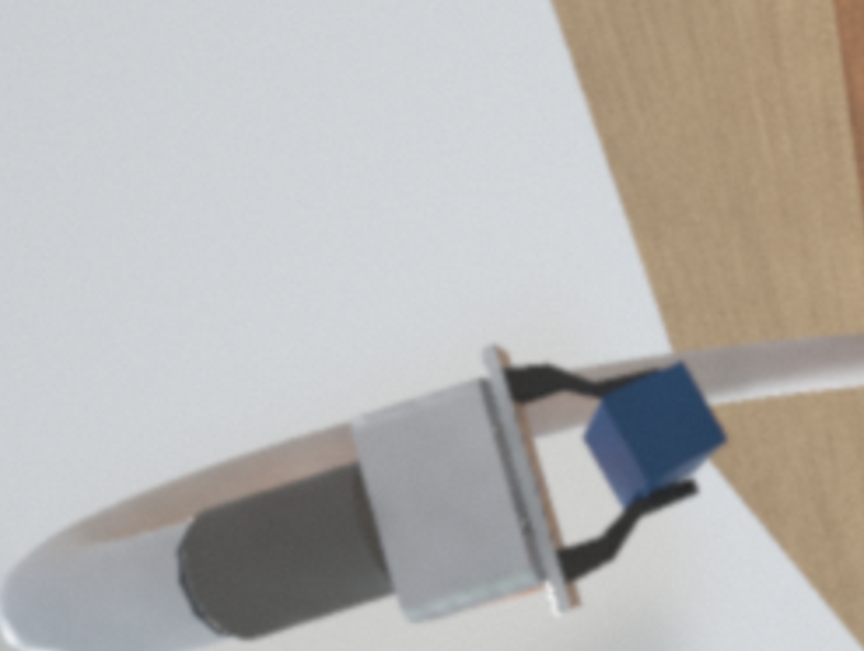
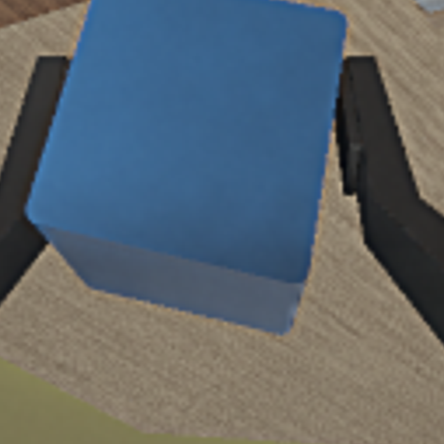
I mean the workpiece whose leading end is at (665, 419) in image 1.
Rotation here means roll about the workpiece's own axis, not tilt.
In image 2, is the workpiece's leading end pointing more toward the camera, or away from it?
away

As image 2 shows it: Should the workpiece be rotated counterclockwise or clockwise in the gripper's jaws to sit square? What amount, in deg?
counterclockwise, 13 degrees

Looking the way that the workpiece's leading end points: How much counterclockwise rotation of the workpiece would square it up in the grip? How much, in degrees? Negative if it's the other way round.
13

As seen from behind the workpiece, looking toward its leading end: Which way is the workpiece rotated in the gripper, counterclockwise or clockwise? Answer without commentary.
clockwise
